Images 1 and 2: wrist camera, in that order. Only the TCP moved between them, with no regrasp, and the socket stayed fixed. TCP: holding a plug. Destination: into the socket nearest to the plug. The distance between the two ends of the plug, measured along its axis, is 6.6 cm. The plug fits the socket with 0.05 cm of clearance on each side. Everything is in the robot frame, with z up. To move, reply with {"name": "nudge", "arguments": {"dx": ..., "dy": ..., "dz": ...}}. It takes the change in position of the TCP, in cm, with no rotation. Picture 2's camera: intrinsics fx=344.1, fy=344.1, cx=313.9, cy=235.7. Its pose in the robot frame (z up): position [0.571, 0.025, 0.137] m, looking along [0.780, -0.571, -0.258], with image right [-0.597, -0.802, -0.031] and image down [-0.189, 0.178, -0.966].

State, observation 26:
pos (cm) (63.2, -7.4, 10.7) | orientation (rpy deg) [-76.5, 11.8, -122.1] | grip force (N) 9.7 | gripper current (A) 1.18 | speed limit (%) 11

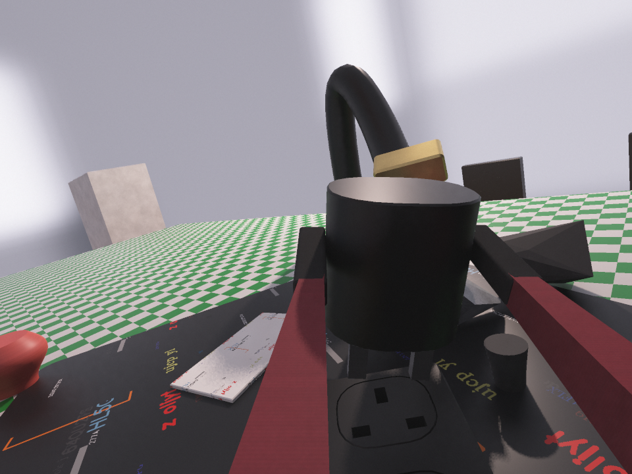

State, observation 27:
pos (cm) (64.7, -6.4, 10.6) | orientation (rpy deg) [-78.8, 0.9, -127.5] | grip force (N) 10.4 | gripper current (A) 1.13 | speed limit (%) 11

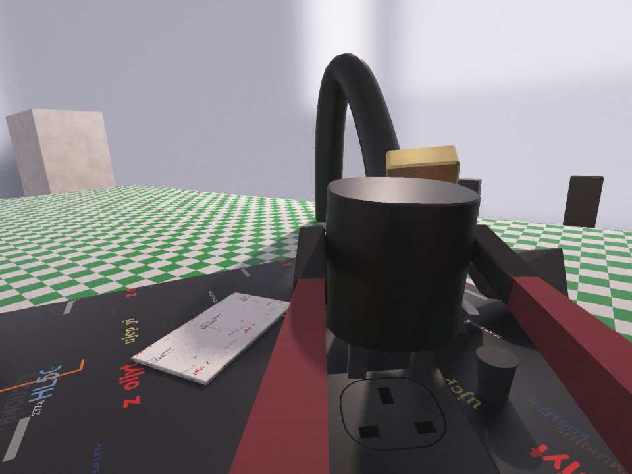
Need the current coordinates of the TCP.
(64.7, -6.4, 10.6)

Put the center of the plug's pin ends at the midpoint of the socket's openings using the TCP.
{"name": "nudge", "arguments": {"dx": 0.0, "dy": -0.5, "dz": -2.6}}
